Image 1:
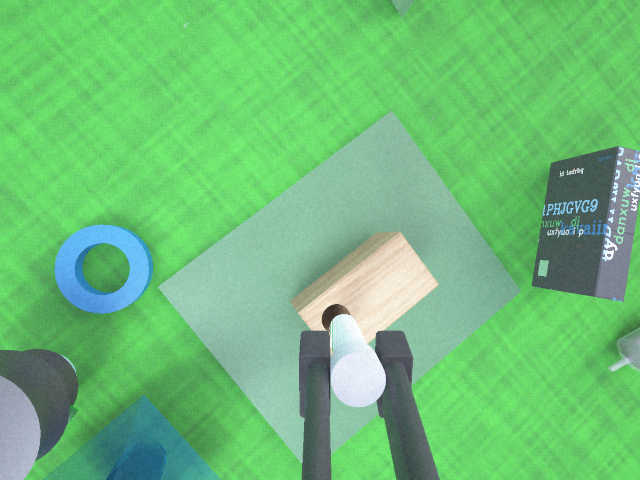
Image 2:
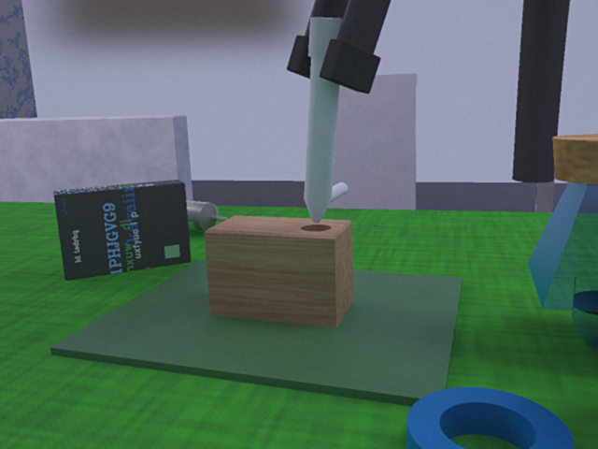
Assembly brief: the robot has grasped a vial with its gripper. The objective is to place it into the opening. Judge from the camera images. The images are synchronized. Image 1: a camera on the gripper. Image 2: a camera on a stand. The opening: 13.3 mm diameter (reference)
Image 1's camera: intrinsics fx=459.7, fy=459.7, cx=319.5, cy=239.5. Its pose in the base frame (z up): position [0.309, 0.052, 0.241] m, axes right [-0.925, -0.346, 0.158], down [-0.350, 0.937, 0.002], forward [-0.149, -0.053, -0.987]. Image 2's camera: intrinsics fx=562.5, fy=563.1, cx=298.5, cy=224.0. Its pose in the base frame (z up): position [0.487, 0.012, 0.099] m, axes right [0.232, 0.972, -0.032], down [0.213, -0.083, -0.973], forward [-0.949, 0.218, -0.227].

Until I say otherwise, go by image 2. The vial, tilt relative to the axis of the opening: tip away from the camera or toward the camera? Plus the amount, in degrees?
away, 8°
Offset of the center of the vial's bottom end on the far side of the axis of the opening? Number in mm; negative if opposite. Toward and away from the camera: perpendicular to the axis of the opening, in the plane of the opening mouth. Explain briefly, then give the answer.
Image 2: tip at (316, 222), opening at (316, 227)
Image 1: tip at (342, 323), opening at (336, 319)
Let g be the gap along the axis, d the offset away from image 2's camera, and s the offset to the right in image 2
s ≈ 0.1 mm
In image 2 it looks 2.5 mm out along the axis: 0.97 g + 0.23 d = 2.5
In image 1 it looks 3.4 mm out along the axis: 0.26 g + 0.96 d + 0.11 s = 3.4
Solving: g = 1.9 mm, d = 3.0 mm
Answer: 3.0
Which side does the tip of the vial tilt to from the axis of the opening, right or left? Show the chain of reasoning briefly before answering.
Tip at (316, 222)
50 mm back along its center line: (323, 105)
If it were straight, that would be at (313, 104)
The difference has a component of 10.0 px right
At about 2.46 px/mm, that's 10.0 / 2.46 = 4.1 mm
Its rear end leans asin(4.1 / 50) = 5° that way, so its tip points left
Answer: left
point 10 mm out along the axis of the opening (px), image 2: (315, 205)
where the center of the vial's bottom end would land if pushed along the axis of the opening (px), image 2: (316, 226)
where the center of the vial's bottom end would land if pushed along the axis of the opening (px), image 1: (341, 323)
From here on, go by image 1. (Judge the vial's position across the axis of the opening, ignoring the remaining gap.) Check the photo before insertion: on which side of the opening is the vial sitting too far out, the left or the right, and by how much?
The right, 2.4 mm
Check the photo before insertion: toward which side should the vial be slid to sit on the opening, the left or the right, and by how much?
The left, 2.4 mm
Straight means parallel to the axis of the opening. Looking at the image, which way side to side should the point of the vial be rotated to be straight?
Left
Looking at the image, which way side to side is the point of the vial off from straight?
Right
